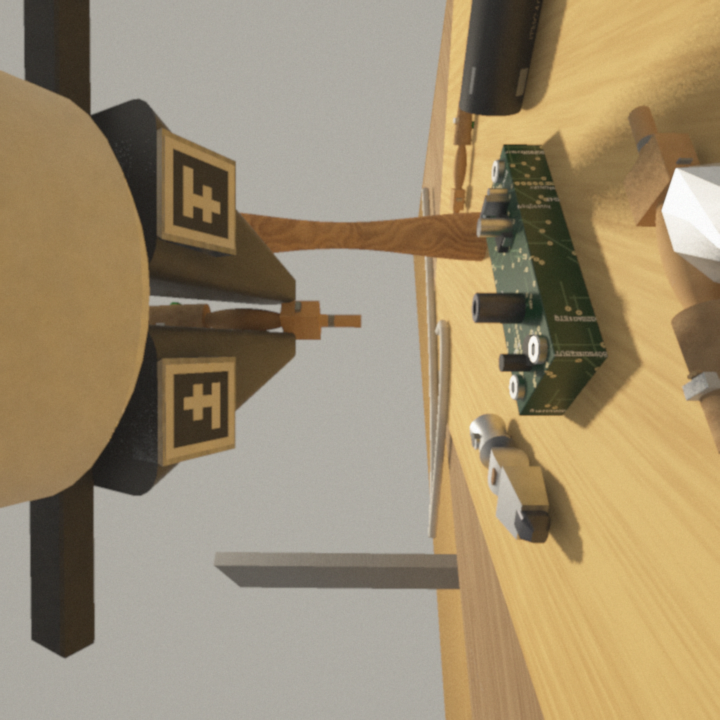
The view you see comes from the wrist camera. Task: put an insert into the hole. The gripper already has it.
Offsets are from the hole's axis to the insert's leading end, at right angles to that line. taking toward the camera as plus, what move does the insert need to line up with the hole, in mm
+2.5 mm

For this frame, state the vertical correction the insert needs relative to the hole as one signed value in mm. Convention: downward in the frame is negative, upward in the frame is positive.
+3.8 mm

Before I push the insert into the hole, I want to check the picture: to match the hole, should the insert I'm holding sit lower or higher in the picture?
higher

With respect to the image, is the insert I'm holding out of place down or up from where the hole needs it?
down
